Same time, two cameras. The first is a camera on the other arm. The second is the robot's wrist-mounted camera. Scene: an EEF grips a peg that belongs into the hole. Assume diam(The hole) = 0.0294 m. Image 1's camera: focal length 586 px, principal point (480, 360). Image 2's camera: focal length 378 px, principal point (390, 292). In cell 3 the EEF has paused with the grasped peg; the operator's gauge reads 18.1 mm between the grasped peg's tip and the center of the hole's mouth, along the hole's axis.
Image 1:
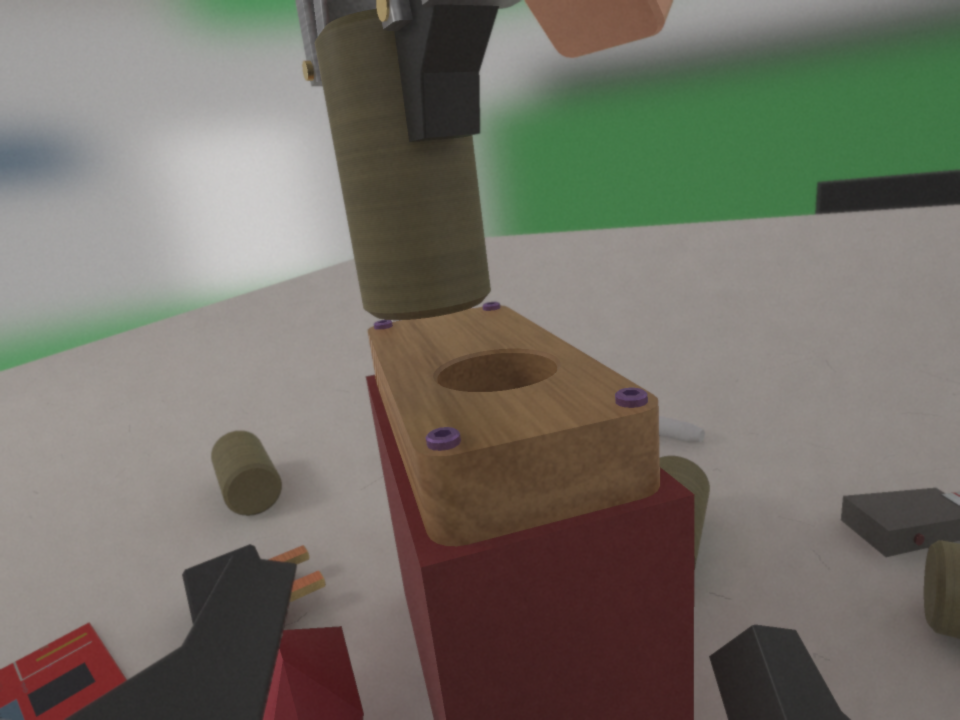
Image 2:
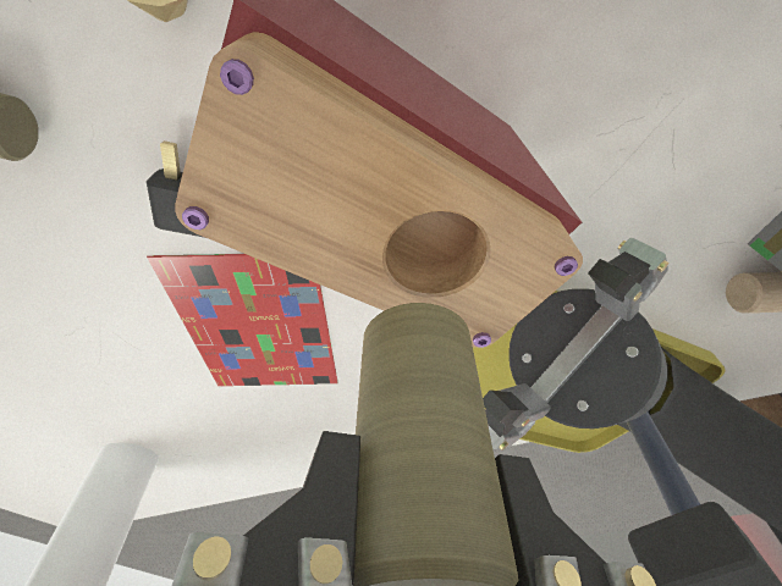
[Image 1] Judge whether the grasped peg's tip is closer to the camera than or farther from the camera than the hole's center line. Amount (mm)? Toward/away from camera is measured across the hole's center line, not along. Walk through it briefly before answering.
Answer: Image 1: tip at (428, 306), hole at (496, 368)
Image 2: tip at (416, 336), hole at (436, 257)
Let g be the gap along the axis, d the offset away from image 1's camera, and s the offset to the right in image 1
s ≈ -14.0 mm
In image 1 it looks 15.5 mm out along the axis: 0.95 g + 0.32 d + 0.02 s = 15.5
In image 2 it looks 20.1 mm out along the axis: 0.61 g - 0.66 d - 0.45 s = 20.1
Solving: g = 18.0 mm, d = -4.2 mm
Final answer: 4.2 mm closer
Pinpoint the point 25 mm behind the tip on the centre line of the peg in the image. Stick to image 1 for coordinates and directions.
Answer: (411, 192)
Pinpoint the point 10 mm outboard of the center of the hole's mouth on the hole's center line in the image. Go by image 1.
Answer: (492, 328)
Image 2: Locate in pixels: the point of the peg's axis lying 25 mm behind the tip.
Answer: (420, 418)
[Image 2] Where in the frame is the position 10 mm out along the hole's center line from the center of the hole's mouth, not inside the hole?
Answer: (440, 280)
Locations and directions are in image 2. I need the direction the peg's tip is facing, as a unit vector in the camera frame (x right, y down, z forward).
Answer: [0.01, -0.66, 0.75]
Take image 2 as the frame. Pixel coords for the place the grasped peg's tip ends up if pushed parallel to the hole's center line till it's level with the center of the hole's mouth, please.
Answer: (412, 292)
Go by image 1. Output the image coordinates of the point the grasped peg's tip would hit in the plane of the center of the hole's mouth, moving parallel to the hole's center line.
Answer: (439, 381)
